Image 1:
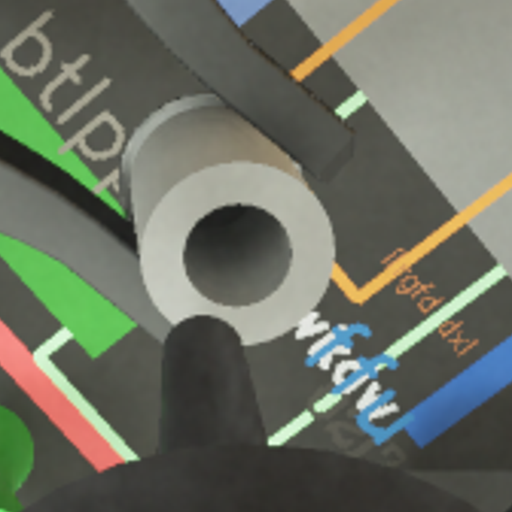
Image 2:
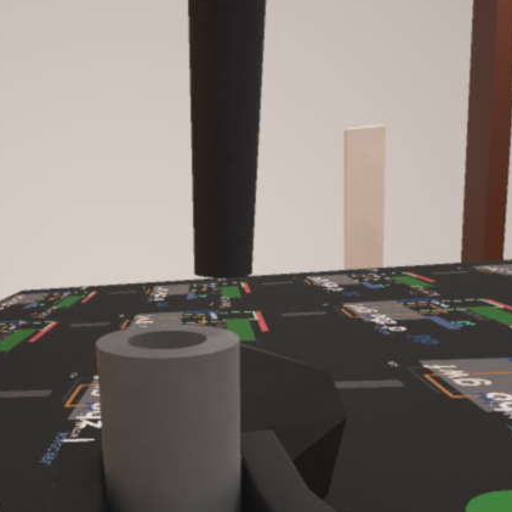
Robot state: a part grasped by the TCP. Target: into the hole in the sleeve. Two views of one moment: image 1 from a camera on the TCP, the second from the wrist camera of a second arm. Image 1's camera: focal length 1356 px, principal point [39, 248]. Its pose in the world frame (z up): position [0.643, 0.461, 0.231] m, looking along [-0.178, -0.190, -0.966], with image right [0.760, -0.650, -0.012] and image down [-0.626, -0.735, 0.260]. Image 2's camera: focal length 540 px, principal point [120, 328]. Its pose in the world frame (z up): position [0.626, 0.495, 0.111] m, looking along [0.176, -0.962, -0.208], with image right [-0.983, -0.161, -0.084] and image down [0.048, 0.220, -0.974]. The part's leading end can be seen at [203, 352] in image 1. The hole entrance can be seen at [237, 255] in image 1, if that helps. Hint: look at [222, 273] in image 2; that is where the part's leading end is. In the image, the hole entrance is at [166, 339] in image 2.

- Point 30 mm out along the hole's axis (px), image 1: [277, 358]
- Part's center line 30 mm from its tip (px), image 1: [216, 480]
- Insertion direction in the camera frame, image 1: [0.03, -0.28, 0.96]
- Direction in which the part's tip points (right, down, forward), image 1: [0.08, -0.26, 0.96]
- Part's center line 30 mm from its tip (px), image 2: [226, 41]
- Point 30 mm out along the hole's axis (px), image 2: [158, 117]
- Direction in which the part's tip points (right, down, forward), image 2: [0.04, 0.97, 0.26]
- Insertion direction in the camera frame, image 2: [0.05, 0.98, 0.21]
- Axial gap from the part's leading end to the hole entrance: 8.8 mm
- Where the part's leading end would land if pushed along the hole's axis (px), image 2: [223, 333]
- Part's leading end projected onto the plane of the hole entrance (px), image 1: [195, 323]
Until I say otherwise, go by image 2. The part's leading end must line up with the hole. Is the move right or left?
Left
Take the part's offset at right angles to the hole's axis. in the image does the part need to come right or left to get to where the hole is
left
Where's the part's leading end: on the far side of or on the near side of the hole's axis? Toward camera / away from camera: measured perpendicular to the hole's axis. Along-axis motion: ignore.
Far side
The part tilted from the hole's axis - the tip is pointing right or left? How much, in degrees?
Left, 1°
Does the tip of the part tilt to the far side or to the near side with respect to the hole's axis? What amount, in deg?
Far side, 3°
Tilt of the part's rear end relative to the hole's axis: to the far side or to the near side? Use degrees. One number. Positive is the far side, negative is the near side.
-3
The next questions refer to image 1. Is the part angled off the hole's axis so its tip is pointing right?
Yes
